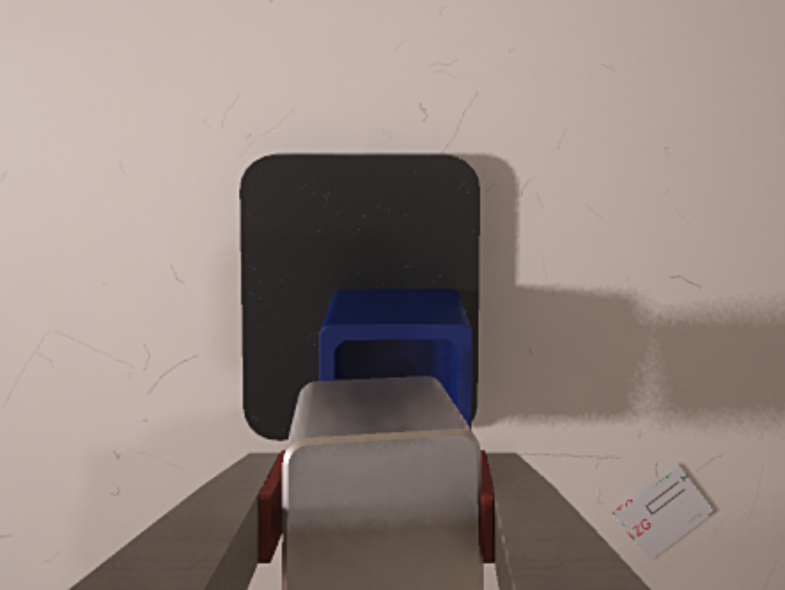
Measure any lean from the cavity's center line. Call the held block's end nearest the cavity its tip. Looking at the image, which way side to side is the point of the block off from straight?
Left

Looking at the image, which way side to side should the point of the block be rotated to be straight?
Right

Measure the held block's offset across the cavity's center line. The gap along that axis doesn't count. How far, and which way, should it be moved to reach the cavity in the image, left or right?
5.7 mm right

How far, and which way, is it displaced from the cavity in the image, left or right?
5.7 mm left

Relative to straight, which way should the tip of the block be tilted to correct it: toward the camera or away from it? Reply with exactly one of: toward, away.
toward

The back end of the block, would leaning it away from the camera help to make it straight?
Yes

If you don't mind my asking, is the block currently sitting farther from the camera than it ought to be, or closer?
closer

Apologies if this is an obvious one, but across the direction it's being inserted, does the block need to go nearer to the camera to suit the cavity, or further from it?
further

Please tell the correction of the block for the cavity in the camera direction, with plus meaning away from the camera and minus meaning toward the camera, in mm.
+1.0 mm
